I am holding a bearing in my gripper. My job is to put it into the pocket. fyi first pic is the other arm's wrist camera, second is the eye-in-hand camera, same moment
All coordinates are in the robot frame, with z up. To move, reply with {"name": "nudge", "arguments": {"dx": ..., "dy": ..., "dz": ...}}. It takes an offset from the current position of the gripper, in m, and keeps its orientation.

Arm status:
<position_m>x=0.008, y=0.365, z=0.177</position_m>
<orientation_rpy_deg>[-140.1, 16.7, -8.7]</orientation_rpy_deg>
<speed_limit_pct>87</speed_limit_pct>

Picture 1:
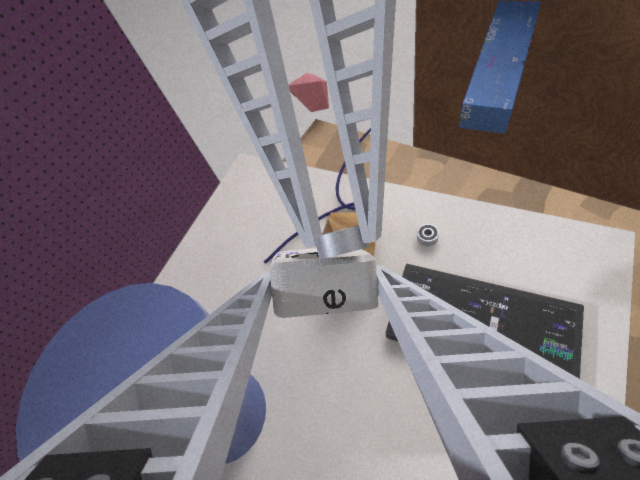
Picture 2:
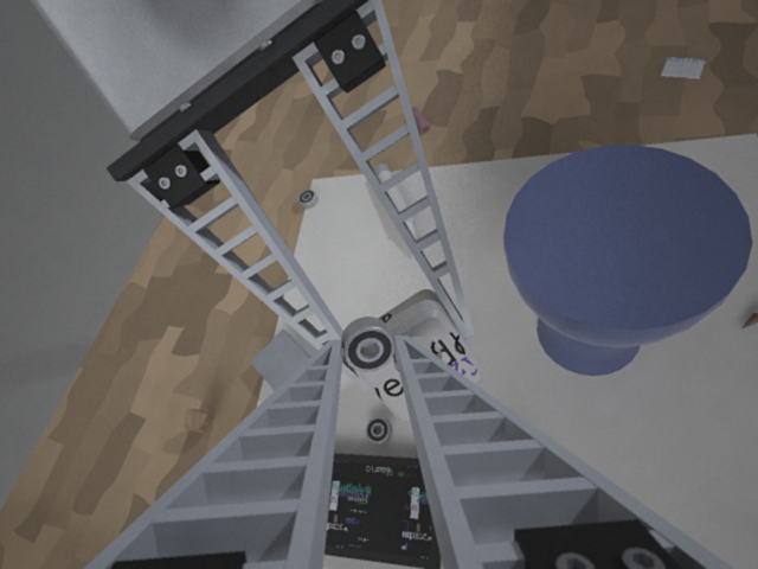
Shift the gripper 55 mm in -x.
{"name": "nudge", "arguments": {"dx": -0.055, "dy": 0.000, "dz": 0.000}}
